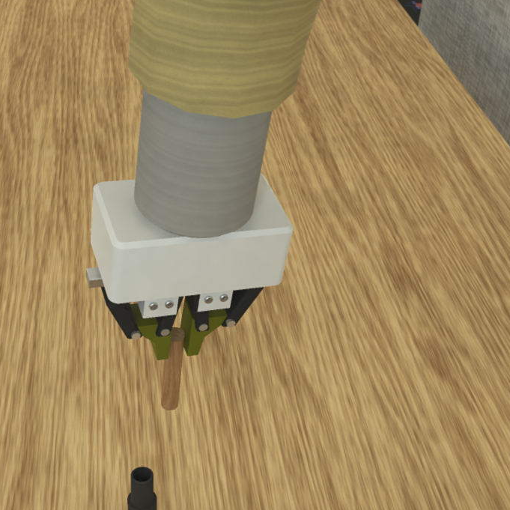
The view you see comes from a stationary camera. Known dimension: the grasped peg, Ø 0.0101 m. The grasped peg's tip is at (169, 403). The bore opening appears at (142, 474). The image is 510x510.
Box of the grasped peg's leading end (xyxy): [160, 395, 178, 410]
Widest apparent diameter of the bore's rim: 19 px
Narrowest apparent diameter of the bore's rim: 14 px
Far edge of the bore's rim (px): (142, 467)
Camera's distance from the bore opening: 54.2 cm
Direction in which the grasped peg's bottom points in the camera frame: [-0.09, 0.69, 0.71]
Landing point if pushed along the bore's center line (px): (168, 438)
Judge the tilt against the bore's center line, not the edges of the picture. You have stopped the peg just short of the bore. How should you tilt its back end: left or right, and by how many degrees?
Left, 2°
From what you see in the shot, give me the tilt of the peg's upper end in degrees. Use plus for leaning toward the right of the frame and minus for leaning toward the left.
2°
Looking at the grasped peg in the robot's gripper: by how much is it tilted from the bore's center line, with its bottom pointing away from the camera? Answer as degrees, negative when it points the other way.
12
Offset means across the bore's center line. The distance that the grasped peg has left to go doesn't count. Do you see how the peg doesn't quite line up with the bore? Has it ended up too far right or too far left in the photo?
It's ended up too far right.
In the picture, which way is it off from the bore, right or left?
right
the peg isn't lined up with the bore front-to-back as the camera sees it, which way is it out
back, away from the camera
